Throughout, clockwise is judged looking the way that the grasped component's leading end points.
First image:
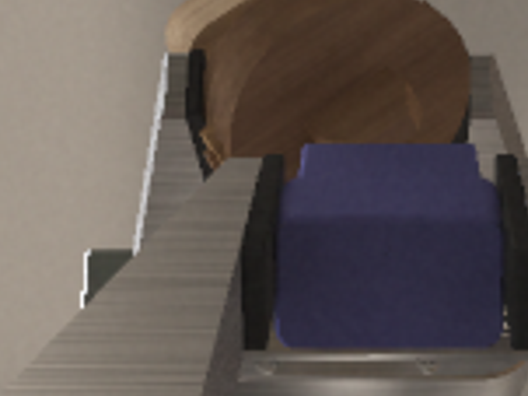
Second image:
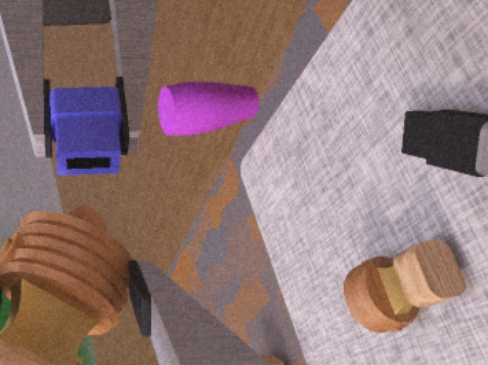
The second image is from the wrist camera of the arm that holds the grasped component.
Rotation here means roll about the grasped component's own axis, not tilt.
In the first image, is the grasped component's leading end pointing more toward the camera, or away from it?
toward

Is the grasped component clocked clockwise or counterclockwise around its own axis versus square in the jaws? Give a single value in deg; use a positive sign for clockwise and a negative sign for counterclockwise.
29

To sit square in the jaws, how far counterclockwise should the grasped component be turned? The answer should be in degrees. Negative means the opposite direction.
29
